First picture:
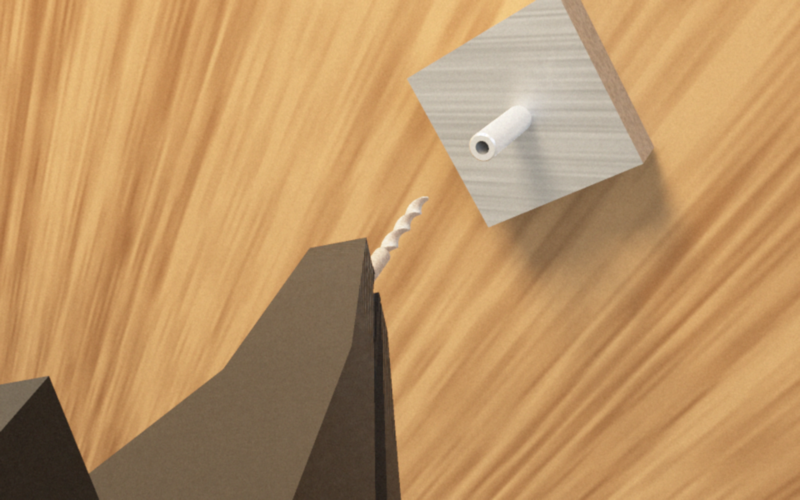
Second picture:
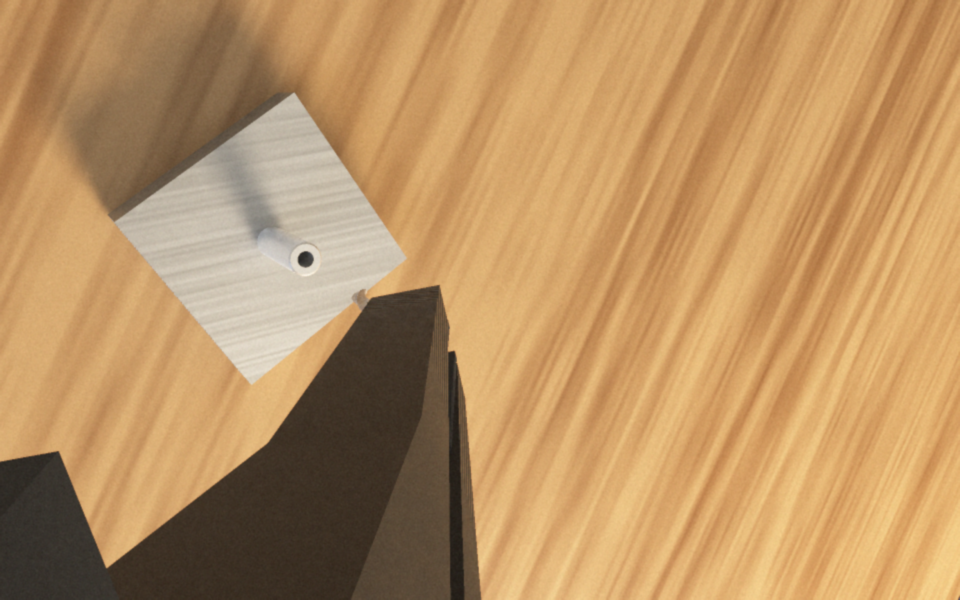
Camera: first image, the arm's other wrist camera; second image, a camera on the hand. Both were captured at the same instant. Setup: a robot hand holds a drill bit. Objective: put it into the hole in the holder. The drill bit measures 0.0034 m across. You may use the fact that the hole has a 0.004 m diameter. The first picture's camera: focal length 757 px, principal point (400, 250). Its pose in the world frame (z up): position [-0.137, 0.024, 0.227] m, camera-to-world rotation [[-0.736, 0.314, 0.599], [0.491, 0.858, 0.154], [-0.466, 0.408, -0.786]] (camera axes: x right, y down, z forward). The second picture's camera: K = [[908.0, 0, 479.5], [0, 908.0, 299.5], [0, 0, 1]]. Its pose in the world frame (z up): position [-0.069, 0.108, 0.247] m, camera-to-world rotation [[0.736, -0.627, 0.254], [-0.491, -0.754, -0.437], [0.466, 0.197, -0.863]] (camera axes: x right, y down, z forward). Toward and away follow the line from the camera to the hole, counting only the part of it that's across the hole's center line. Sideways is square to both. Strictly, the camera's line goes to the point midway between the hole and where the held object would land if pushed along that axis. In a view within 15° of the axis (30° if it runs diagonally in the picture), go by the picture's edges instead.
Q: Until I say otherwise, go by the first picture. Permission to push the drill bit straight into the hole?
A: No. Swing the drill bit's rear end 10° left, pivoting on its leading end. Shift the drill bit 1.6 mm left. Then slide it straight in.
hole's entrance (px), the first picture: (482, 147)
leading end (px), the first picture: (422, 200)
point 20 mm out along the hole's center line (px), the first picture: (451, 172)
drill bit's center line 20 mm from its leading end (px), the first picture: (395, 237)
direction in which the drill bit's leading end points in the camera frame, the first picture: [0.30, -0.44, 0.85]
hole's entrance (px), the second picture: (305, 259)
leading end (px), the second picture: (359, 294)
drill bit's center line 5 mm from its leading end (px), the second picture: (363, 300)
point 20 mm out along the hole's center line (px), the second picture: (333, 274)
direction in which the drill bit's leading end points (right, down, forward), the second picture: [-0.30, -0.21, 0.93]
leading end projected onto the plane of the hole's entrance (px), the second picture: (298, 261)
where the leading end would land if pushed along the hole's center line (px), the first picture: (487, 147)

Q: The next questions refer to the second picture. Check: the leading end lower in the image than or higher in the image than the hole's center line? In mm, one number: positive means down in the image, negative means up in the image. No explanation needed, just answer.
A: 1.2

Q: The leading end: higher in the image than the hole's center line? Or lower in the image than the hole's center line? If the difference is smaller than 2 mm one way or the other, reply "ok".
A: ok

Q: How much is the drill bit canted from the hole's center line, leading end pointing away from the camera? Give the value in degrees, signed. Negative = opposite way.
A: 9

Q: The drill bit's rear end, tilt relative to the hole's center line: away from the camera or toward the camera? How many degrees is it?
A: 9° toward
